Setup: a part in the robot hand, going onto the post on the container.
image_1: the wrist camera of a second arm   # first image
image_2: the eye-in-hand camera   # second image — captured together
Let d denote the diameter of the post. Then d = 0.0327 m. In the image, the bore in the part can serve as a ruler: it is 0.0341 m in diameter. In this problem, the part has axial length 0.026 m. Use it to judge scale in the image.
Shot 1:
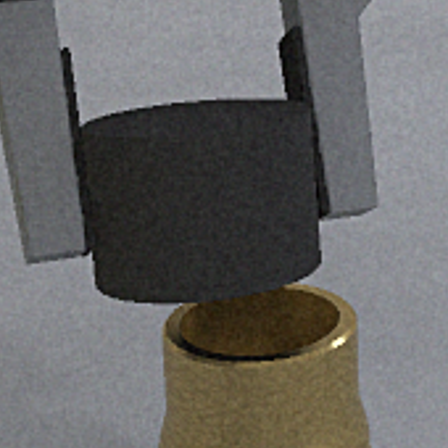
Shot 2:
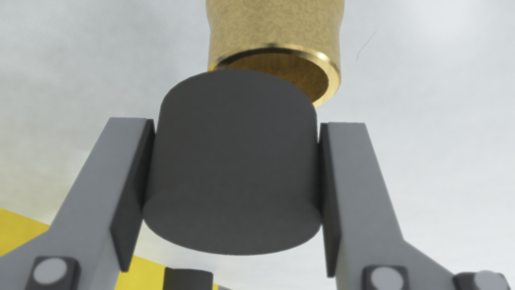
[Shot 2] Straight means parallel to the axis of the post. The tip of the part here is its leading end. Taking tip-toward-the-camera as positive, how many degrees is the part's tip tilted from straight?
-9 degrees

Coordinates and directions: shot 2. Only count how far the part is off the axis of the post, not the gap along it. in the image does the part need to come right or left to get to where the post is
right

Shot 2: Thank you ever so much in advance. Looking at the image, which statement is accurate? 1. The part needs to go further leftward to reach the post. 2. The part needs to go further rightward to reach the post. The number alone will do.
2
